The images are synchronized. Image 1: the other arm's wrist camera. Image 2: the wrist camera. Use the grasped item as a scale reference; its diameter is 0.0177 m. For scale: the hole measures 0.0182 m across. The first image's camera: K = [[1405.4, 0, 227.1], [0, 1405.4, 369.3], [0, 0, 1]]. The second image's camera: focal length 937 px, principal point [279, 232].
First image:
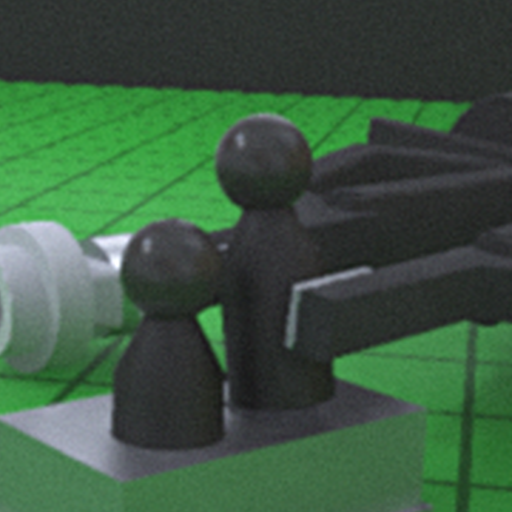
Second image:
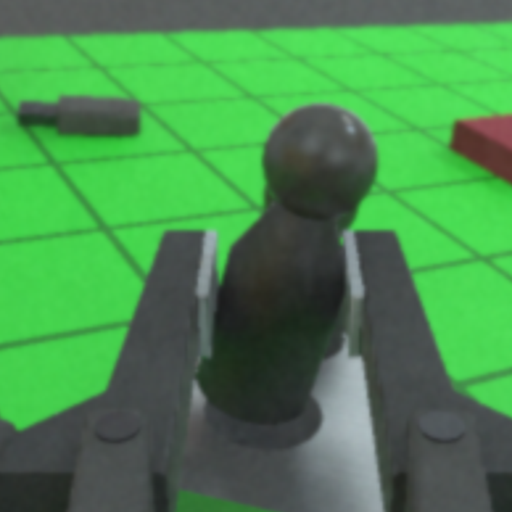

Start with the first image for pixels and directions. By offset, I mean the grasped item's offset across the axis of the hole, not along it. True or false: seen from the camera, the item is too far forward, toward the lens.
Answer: True
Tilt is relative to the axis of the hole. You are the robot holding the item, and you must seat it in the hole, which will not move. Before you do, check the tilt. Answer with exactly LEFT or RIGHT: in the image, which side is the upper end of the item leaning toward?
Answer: LEFT
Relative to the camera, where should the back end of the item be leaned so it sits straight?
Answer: Toward the camera
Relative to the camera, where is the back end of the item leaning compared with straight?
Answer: Away from the camera
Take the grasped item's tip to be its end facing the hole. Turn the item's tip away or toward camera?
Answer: away
